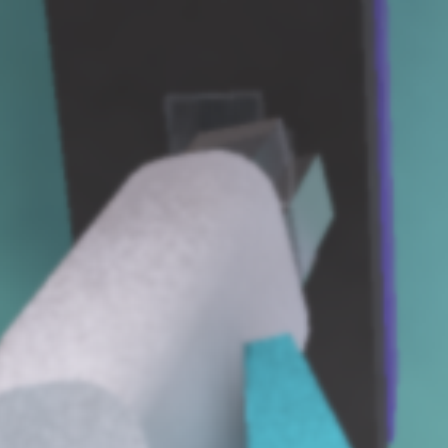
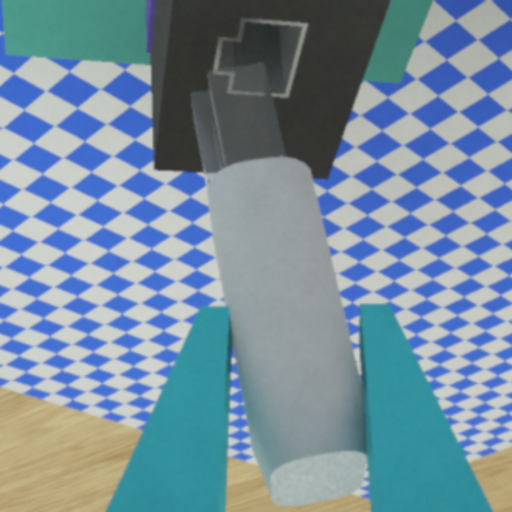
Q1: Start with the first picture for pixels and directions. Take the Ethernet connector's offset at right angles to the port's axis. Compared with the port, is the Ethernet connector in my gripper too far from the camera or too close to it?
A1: It's too close to the camera.

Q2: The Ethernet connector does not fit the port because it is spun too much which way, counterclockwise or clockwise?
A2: counterclockwise

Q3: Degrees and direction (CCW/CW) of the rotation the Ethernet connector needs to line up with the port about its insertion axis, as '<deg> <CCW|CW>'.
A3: 10.5 CW

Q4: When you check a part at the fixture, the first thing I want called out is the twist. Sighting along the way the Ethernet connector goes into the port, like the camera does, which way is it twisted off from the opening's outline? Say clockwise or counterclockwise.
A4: counterclockwise

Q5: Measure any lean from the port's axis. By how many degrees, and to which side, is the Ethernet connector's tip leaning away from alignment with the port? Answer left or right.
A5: 5.6 degrees, right

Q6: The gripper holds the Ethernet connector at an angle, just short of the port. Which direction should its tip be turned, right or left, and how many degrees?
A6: Left, 5.6 degrees

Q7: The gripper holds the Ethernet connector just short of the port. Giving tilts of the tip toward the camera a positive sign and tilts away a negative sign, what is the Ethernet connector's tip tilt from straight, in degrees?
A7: +2.6°

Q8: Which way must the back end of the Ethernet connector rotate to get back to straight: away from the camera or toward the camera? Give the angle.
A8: Toward the camera, 2.6°

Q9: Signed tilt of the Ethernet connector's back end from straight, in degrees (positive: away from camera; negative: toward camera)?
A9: +2.6°

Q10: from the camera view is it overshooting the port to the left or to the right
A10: to the right

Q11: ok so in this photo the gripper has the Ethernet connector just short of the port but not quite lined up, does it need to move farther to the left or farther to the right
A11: farther to the left
